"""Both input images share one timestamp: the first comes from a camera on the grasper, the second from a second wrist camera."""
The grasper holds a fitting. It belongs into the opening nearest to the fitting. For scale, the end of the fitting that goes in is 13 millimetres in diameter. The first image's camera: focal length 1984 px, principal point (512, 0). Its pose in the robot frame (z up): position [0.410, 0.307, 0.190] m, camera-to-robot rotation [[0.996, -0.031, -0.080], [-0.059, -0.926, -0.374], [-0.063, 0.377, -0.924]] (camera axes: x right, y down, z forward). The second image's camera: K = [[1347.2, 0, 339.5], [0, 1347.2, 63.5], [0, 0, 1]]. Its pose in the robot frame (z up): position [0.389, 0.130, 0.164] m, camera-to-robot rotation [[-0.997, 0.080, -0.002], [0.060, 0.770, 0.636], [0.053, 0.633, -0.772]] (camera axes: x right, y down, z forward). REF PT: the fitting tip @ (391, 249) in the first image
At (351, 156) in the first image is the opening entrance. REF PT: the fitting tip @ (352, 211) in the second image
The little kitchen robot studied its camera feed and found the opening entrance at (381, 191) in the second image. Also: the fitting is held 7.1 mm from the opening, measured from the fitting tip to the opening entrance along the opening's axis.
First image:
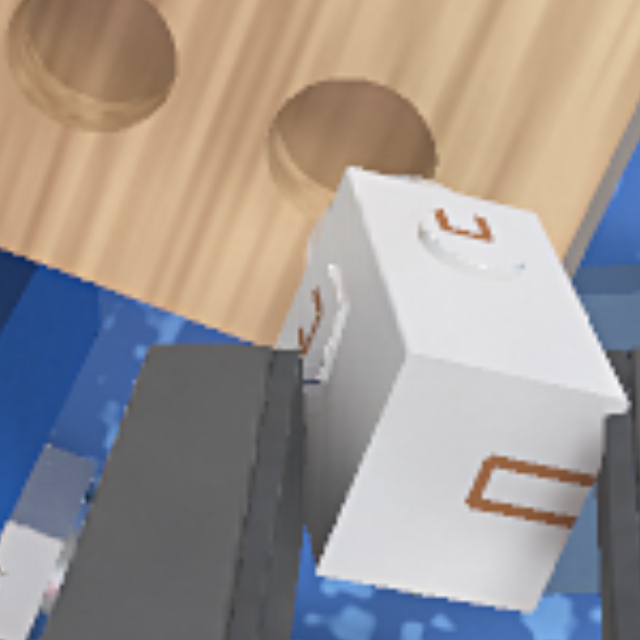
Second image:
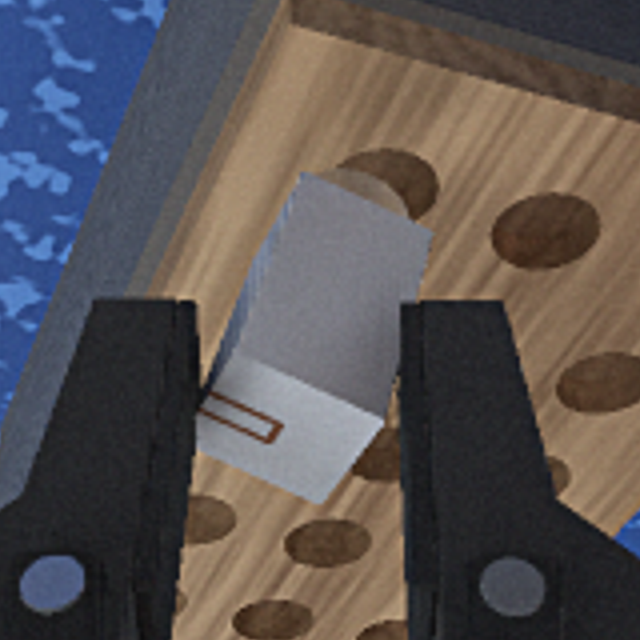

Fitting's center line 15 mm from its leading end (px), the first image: (428, 359)
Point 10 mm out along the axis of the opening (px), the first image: (332, 218)
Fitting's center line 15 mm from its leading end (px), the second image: (318, 314)
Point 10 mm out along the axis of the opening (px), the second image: (389, 256)
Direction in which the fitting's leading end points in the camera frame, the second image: [0.23, -0.60, 0.76]
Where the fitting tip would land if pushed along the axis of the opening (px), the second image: (348, 166)
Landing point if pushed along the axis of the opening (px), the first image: (401, 204)
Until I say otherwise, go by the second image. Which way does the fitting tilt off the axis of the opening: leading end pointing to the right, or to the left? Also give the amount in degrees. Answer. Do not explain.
16° right
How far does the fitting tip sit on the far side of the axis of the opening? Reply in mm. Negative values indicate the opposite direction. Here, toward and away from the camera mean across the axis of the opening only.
-4
